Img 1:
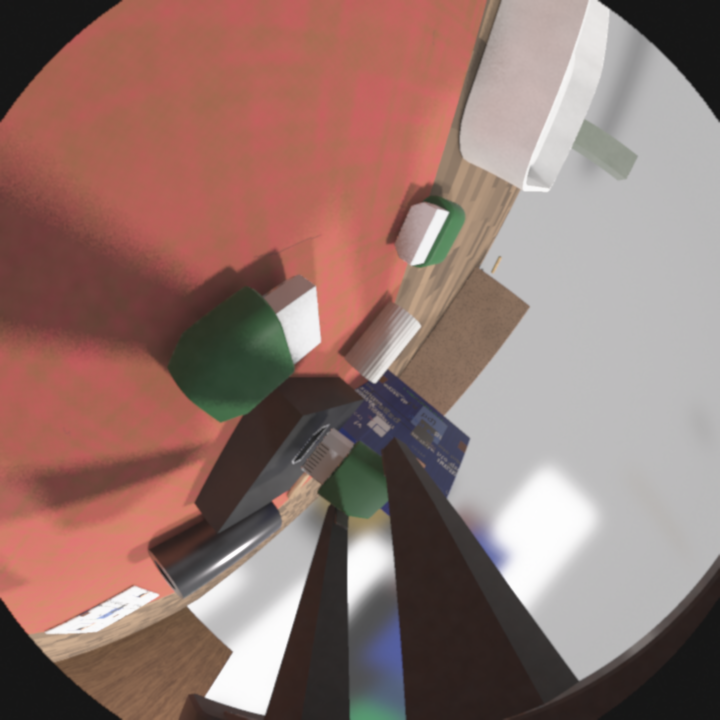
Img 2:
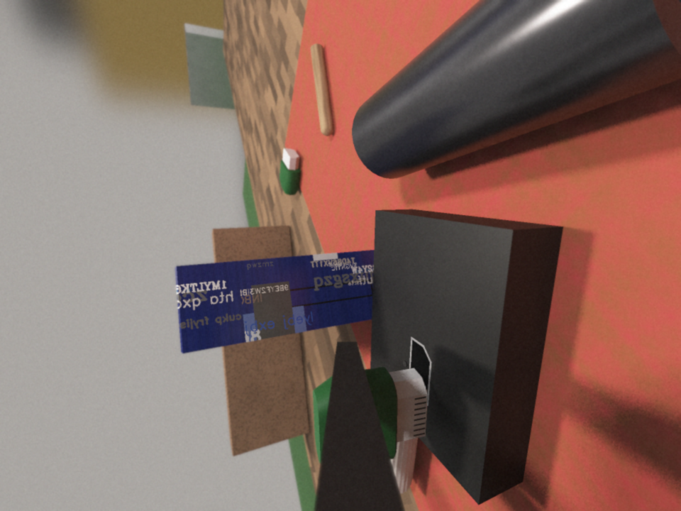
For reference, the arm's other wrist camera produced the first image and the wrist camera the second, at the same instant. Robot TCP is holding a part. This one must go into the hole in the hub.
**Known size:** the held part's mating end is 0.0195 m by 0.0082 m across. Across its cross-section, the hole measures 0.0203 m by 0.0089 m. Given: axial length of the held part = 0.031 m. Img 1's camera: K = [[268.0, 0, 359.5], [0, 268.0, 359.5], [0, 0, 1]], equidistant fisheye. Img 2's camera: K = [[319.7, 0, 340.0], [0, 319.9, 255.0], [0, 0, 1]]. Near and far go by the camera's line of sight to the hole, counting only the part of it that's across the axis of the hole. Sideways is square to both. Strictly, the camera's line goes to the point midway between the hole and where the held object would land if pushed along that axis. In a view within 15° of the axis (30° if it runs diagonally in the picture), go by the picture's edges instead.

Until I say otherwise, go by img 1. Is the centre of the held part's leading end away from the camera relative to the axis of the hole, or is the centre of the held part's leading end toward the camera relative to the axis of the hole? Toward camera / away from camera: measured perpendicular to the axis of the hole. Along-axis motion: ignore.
Toward

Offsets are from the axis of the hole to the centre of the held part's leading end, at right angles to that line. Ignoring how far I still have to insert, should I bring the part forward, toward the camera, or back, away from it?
I should bring it back.

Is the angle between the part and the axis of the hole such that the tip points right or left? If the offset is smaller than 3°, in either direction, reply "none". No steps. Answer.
Left

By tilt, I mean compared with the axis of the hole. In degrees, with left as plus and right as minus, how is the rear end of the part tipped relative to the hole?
-7°

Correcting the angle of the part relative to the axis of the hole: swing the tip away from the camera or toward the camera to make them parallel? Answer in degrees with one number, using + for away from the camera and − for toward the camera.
8

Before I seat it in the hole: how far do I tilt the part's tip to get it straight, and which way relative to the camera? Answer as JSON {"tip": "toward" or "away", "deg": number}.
{"tip": "away", "deg": 8}

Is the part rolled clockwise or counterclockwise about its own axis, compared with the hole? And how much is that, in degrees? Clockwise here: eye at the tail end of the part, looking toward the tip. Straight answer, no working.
0°
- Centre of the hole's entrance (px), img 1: [308, 445]
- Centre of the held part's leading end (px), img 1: [314, 450]
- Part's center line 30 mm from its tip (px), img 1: [381, 498]
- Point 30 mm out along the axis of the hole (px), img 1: [365, 498]
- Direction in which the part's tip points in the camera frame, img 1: [-0.80, -0.59, 0.11]
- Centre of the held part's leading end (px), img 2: [420, 405]
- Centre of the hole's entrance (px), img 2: [419, 375]
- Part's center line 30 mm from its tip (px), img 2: [319, 425]
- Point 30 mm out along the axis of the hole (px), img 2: [330, 400]
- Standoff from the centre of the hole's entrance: 4.5 mm
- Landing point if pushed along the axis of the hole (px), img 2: [432, 401]
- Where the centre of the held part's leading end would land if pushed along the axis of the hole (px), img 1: [306, 441]

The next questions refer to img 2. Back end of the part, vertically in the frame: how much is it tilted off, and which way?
5°, up

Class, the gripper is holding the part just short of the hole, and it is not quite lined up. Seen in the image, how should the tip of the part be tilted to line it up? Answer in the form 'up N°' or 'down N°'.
up 5°
